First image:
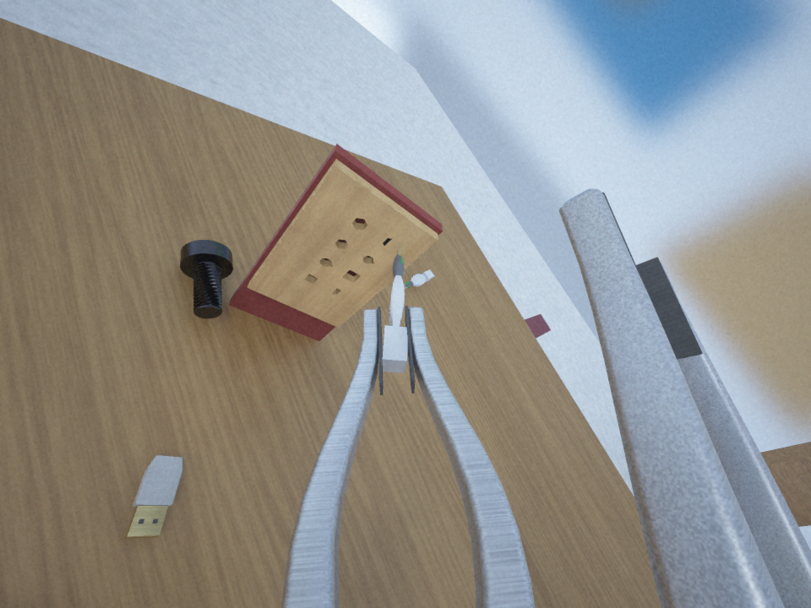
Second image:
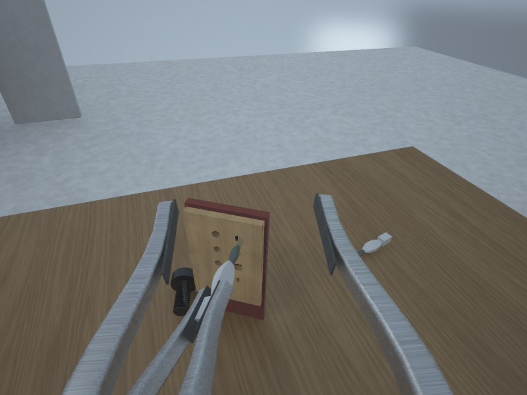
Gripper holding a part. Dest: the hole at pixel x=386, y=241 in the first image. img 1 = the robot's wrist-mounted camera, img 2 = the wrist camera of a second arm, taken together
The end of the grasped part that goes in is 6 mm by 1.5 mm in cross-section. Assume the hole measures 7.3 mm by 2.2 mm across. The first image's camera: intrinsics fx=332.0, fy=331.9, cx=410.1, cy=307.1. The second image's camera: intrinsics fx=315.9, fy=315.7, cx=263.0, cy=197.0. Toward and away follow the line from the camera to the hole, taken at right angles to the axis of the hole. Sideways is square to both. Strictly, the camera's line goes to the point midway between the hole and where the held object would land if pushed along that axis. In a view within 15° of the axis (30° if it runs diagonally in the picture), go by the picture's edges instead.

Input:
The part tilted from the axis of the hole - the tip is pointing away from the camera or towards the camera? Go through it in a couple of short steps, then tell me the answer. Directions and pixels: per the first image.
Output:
If it were straight, the part would be seen about 39° from end-on
It's seen about 42° from end-on
Its tail end leans 42 - 39 = 3° away from the camera, so its tip points towards the camera
Answer: towards
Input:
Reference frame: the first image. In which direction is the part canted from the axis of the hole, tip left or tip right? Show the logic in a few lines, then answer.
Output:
Tip at [399, 246]
50 mm back along its center line: [395, 318]
If it were straight, that would be at [400, 315]
The difference has a component of 4.7 px left
At about 2.16 px/mm, that's 4.7 / 2.16 = 2.2 mm
Its tail end leans asin(2.2 / 50) = 3° that way, so its tip points right
Answer: right
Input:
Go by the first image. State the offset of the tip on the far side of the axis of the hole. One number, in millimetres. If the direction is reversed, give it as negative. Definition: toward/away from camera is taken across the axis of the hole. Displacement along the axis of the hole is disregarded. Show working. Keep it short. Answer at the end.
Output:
The first image: tip at [399, 246], hole at [386, 241]
The second image: tip at [240, 239], hole at [236, 238]
Let g be the gap along the axis, d the offset away from the first image's camera, and s the offset to the right in the first image
s ≈ 7.1 mm
In the first image it looks 2.3 mm out along the axis: 0.62 g + 0.79 d - 0.02 s = 2.3
In the second image it looks 3.4 mm across the axis (right is positive): 0.85 d + 0.53 s = 3.4
Solving: g = 4.5 mm, d = -0.4 mm
Answer: -0.4
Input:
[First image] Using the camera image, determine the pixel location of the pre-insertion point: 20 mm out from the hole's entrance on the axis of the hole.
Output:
[386, 265]
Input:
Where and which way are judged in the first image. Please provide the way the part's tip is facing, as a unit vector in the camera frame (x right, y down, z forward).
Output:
[0.01, -0.79, 0.62]
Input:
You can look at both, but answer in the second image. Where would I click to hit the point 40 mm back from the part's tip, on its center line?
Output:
[224, 279]
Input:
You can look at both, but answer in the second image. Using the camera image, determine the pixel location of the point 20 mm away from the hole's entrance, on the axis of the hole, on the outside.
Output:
[228, 255]
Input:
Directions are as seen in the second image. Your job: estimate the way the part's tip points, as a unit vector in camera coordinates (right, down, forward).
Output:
[0.25, -0.62, 0.75]
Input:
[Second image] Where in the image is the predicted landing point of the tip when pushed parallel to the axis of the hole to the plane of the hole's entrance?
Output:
[242, 235]
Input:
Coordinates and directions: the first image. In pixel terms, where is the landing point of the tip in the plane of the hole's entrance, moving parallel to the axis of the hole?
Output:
[399, 241]
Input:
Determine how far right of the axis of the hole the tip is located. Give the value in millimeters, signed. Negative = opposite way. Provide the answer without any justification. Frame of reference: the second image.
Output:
3.4
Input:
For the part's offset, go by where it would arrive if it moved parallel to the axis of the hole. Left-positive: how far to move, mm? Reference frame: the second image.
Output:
3.4 mm
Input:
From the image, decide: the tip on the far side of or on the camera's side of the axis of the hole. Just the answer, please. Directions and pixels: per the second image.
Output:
camera's side
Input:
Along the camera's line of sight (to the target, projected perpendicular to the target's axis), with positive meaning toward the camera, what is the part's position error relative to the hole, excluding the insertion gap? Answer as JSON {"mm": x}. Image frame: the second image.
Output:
{"mm": 6.3}
